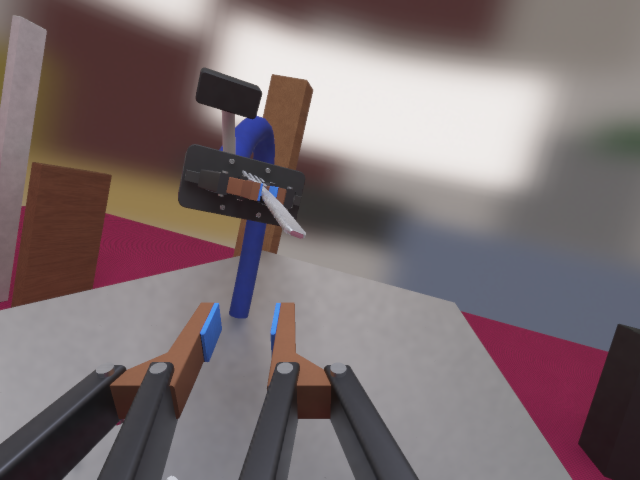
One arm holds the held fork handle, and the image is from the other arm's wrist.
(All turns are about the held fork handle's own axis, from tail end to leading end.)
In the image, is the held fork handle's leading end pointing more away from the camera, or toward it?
Toward
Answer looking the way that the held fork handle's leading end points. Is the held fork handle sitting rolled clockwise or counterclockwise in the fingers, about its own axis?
Counterclockwise
